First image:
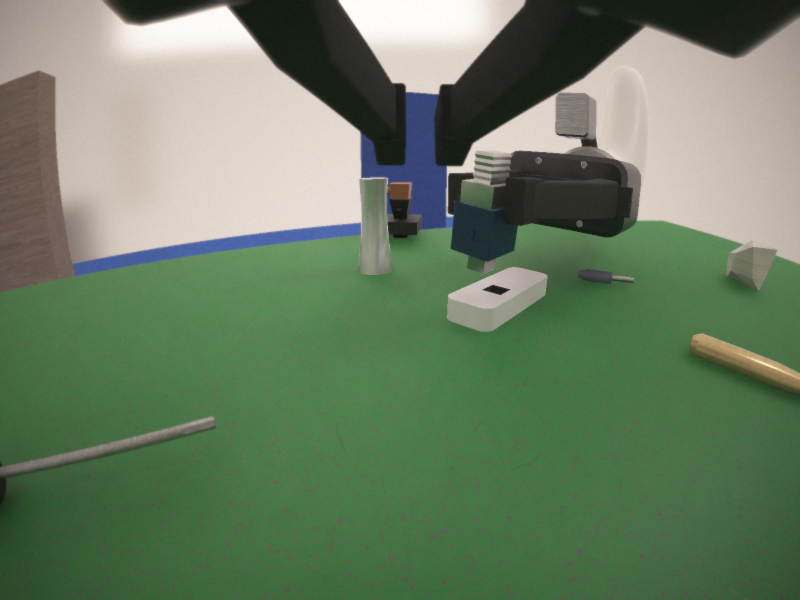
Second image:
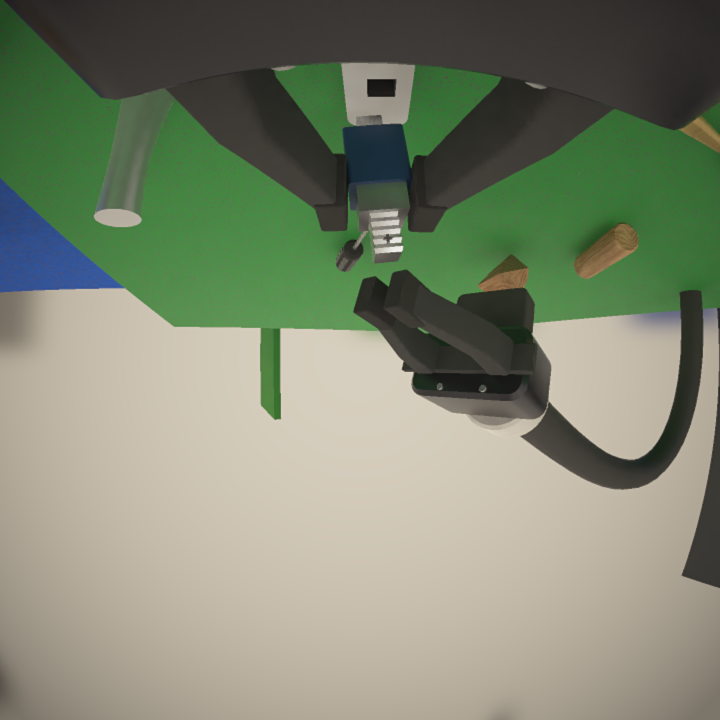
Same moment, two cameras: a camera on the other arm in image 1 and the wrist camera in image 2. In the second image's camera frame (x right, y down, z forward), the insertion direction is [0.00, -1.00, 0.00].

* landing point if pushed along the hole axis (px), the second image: [367, 101]
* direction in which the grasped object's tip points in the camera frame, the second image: [-0.11, -0.99, -0.04]
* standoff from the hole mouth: 1.2 cm

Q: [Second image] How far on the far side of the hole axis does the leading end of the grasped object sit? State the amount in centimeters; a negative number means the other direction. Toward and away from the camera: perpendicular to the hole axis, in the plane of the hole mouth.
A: +0.9

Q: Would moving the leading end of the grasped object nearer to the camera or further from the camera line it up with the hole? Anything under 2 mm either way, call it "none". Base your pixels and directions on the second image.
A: nearer
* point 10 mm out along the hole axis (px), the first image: [497, 272]

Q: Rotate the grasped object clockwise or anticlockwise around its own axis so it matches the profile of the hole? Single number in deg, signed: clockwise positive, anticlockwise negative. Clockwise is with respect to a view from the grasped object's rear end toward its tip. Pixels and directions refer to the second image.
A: -2
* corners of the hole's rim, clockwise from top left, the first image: [481, 289], [492, 284], [510, 289], [500, 295]
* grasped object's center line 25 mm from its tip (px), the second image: [375, 172]
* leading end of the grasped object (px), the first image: [480, 269]
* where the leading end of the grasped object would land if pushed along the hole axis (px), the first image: [479, 291]

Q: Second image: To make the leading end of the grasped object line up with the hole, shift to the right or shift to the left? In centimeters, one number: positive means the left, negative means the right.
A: -0.6

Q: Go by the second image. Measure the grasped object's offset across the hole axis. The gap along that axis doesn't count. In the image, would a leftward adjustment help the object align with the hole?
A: No

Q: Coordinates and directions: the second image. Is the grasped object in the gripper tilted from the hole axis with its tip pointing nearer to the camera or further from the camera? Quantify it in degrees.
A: nearer, 3 deg

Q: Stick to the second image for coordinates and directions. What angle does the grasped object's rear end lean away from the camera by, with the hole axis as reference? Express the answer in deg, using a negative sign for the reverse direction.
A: +3
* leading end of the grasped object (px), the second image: [368, 122]

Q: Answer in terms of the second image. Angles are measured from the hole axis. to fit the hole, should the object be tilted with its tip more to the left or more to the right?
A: right
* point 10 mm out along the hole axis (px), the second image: [382, 105]
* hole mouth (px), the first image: [496, 289]
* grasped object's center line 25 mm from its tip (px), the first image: [486, 222]
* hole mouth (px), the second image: [381, 88]

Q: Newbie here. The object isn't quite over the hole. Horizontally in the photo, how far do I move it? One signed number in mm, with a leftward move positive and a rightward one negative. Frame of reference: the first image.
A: -9 mm

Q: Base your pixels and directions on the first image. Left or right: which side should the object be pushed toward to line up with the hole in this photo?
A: right

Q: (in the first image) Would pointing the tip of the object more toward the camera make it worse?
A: No

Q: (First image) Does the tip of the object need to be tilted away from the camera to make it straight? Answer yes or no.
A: no
